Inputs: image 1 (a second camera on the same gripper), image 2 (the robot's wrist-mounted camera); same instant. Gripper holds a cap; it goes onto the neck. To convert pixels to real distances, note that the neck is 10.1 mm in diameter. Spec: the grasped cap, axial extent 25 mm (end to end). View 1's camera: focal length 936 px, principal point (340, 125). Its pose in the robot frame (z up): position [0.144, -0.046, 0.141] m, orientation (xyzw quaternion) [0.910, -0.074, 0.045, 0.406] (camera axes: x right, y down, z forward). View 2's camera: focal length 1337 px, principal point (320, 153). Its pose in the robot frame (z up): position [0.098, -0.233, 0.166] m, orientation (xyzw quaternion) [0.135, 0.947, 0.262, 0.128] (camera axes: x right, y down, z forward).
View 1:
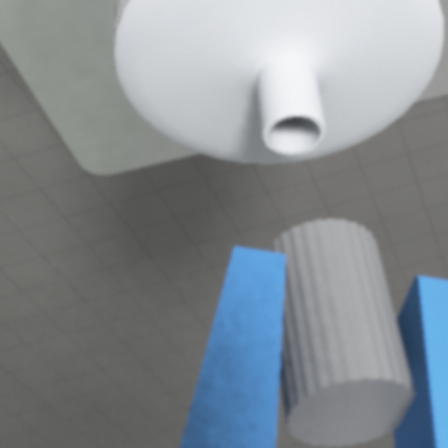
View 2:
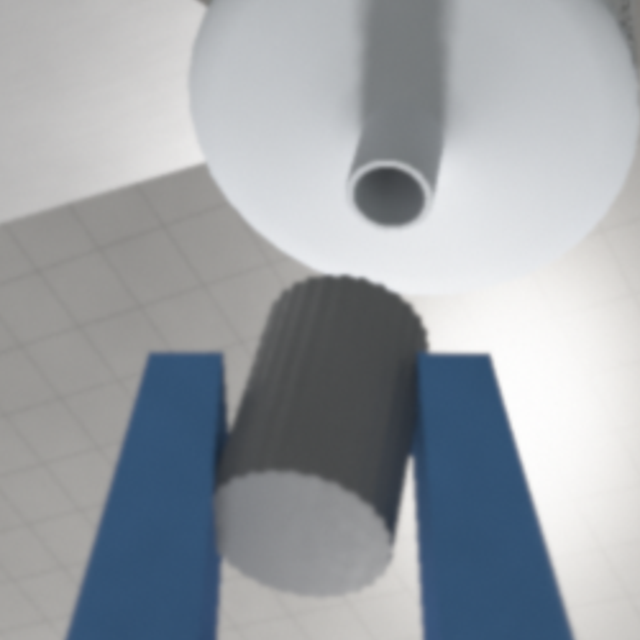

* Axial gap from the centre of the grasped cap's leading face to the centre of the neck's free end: 23.8 mm
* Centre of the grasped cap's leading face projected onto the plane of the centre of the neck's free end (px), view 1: (301, 132)
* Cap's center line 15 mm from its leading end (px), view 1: (338, 347)
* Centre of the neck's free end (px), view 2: (389, 197)
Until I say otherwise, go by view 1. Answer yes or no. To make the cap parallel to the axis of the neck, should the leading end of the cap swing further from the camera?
No
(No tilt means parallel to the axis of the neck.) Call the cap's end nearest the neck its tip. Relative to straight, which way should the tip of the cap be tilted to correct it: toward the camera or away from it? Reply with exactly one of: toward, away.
toward
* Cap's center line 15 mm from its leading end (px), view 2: (318, 451)
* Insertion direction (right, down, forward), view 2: [0.17, -0.53, 0.83]
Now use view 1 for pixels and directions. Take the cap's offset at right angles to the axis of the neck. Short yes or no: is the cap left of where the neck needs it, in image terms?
No
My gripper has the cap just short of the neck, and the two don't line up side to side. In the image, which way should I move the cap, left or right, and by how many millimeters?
Left, 1.1 mm
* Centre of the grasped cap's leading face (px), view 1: (320, 256)
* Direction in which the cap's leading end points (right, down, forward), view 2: [0.19, -0.58, 0.79]
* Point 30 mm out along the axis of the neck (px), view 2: (347, 374)
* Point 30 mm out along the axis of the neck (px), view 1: (318, 296)
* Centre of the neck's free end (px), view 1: (294, 134)
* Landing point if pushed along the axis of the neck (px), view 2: (380, 200)
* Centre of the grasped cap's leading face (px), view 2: (347, 336)
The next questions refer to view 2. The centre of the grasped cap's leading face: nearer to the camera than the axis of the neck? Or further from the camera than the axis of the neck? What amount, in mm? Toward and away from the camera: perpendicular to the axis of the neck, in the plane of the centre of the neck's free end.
0.8 mm further
